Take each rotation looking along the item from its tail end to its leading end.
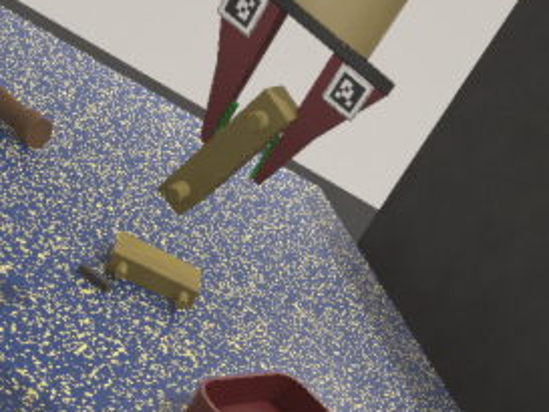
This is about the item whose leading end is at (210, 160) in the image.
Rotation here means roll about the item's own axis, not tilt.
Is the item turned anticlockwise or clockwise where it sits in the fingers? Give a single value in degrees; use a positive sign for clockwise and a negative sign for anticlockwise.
-16
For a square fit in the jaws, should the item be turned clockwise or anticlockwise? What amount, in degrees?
clockwise, 16°
